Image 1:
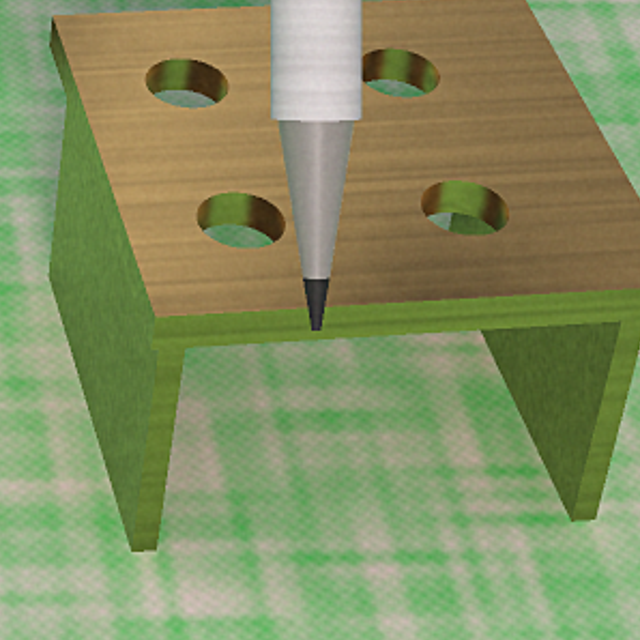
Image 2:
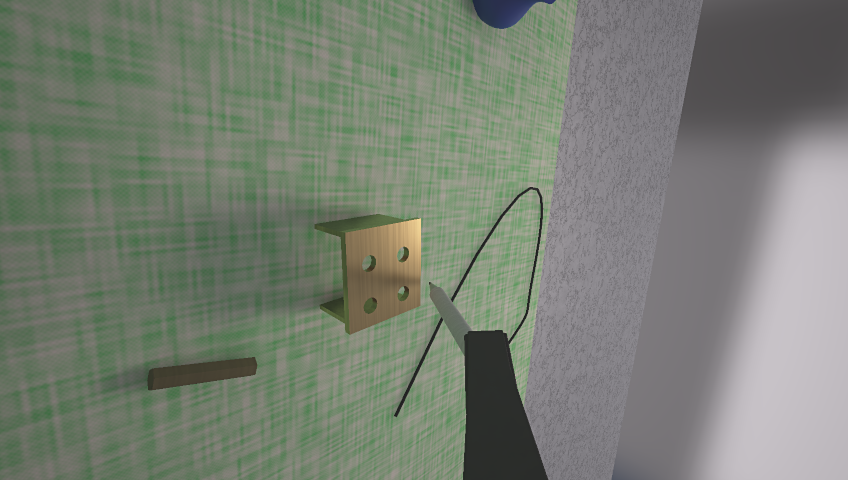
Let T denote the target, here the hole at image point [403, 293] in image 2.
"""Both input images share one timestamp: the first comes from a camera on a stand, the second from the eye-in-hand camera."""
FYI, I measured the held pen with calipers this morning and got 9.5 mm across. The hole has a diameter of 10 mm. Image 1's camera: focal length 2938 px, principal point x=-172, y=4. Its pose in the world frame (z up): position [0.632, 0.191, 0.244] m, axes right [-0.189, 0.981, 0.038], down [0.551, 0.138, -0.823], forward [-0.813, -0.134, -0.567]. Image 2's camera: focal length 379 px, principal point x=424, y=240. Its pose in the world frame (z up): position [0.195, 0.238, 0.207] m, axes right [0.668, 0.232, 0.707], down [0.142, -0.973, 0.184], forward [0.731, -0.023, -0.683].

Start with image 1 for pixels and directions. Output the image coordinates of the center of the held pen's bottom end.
x=316, y=330
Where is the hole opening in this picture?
x=240, y=220
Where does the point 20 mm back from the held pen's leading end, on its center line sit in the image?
x=316, y=141
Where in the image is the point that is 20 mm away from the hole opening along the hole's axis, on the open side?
x=262, y=76
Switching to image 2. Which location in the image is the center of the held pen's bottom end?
x=429, y=282
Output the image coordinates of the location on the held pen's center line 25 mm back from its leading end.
x=438, y=295
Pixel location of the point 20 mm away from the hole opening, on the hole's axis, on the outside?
x=425, y=303
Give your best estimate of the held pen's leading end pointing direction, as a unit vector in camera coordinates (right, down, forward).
[-0.19, -0.21, 0.96]
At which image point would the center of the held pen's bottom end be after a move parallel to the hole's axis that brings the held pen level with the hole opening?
x=427, y=281
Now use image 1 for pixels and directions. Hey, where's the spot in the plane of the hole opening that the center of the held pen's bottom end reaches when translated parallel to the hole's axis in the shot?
x=313, y=346
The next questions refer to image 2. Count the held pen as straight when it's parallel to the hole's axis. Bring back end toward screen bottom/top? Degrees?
Toward screen top, 14°
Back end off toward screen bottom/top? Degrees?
Toward screen bottom, 14°
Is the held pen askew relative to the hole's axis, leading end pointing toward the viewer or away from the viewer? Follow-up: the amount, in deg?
31° away
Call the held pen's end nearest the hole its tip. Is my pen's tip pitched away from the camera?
Yes.
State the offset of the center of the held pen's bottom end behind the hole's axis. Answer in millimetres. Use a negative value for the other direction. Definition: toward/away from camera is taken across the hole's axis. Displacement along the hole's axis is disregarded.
+17.6
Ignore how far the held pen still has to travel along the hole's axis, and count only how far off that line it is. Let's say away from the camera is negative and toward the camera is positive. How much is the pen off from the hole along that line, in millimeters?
-17.6 mm
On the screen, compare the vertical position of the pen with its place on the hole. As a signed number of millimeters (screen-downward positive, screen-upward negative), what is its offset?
-13.0 mm
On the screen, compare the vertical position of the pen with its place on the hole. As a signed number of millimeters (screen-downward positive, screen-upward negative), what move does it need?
+13.0 mm
